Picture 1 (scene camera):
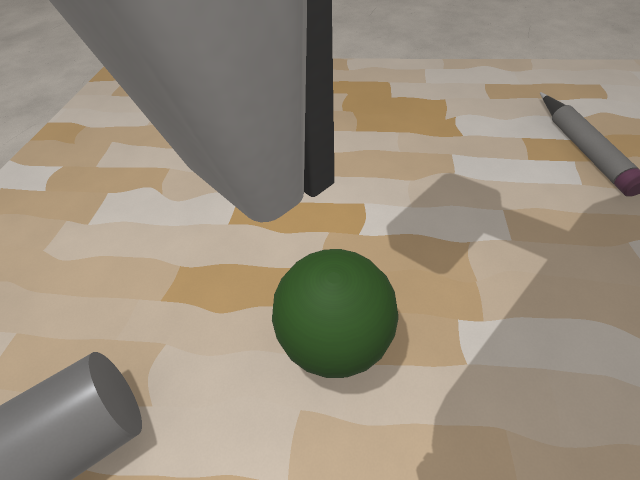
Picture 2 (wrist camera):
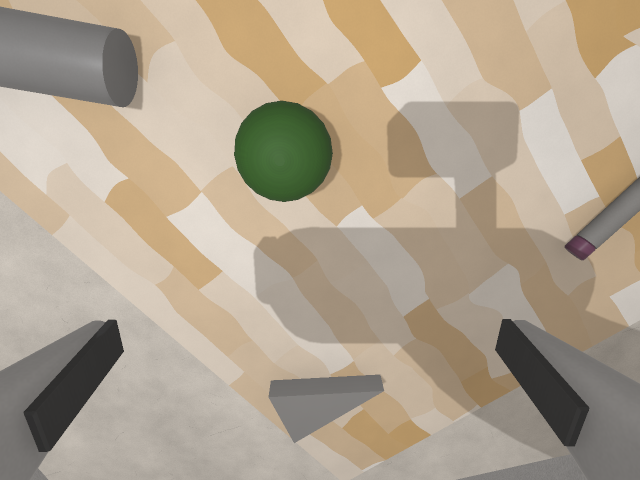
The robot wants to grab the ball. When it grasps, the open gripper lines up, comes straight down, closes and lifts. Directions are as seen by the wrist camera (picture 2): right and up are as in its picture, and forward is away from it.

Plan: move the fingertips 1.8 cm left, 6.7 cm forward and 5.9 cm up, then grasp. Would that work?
No

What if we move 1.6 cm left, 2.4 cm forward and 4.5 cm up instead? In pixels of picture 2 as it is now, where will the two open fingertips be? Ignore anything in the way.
(113, 179) and (416, 181)
